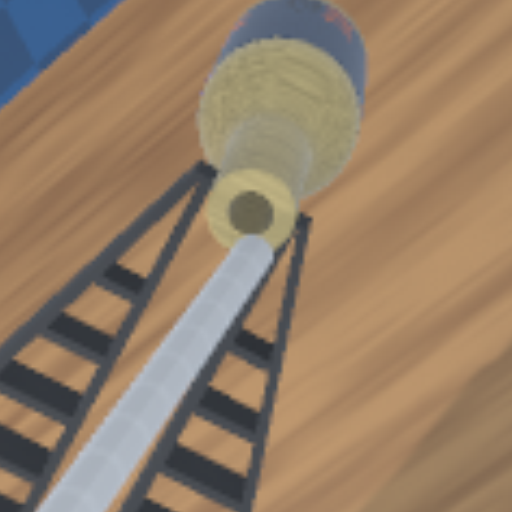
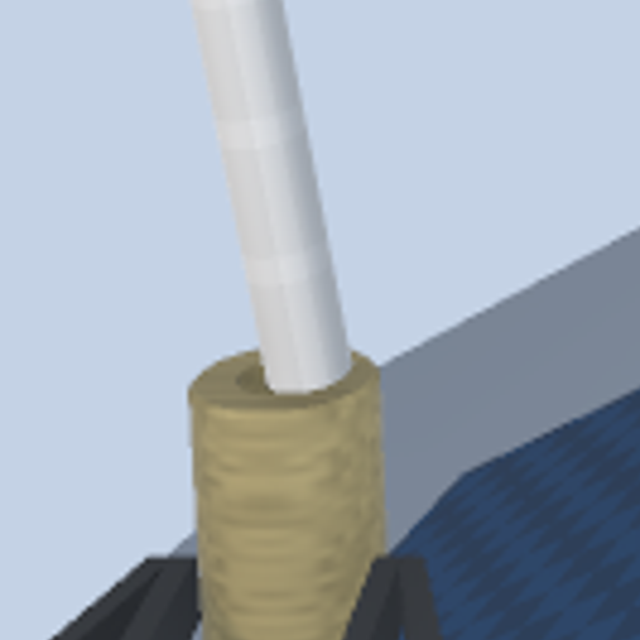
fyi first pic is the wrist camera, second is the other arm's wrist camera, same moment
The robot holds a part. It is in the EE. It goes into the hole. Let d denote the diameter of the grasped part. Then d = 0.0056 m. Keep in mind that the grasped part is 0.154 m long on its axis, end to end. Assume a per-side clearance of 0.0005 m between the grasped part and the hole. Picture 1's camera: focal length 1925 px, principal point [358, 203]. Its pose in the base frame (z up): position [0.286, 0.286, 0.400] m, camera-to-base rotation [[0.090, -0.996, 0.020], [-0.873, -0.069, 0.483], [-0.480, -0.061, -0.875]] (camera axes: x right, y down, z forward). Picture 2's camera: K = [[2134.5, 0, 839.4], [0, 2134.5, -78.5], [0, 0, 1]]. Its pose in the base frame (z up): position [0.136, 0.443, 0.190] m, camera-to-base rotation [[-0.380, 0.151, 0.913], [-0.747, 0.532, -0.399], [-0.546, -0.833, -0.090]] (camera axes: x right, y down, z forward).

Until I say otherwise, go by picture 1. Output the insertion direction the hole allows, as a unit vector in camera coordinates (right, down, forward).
[0.04, -0.29, 0.96]
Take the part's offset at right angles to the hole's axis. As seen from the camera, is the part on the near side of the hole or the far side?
far
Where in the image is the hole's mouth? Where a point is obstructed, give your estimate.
[251, 213]
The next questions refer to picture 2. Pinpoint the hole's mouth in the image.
[285, 376]
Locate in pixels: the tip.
[310, 373]
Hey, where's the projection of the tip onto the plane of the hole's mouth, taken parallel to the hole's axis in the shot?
[311, 402]
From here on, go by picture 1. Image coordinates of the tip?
[253, 253]
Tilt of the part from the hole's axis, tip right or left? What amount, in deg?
right, 7°
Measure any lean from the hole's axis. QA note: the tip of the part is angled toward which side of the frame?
Right
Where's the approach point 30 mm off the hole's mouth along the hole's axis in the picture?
[229, 284]
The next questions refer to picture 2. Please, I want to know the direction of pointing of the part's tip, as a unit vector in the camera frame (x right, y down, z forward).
[0.12, 0.96, 0.24]
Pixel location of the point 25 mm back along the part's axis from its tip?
[239, 12]
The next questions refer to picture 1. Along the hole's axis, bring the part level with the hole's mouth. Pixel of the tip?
[254, 249]
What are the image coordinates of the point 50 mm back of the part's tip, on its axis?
[157, 389]
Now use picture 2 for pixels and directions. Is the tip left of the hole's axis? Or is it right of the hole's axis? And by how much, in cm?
right, 0.2 cm
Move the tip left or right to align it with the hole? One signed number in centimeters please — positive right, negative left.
-0.2
